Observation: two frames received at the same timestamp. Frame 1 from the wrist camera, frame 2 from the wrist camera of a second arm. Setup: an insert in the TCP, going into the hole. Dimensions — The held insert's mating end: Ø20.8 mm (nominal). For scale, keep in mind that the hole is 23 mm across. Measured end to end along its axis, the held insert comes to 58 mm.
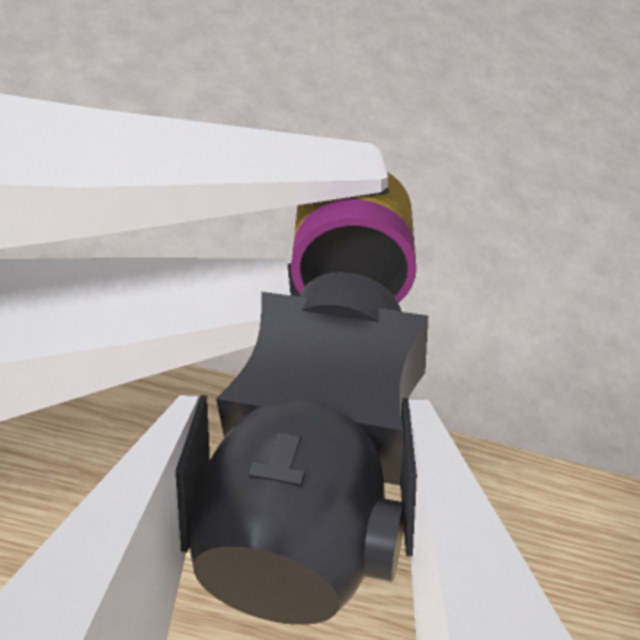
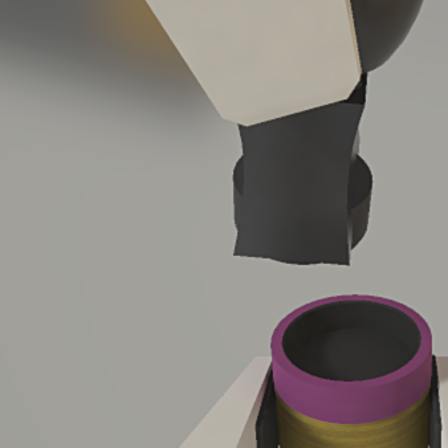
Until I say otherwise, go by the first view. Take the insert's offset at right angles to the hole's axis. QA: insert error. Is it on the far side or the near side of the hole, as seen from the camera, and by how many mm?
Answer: Near side, 7.3 mm
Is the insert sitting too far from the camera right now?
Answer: No
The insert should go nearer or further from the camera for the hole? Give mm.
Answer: Further, 7.3 mm.
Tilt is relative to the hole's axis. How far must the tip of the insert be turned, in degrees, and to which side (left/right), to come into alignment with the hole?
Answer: 12 degrees, left
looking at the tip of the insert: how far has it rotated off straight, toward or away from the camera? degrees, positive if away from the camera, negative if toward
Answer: -7°
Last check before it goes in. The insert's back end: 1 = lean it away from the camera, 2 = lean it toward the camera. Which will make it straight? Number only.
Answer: 2
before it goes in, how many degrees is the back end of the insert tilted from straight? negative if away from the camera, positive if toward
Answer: -7°
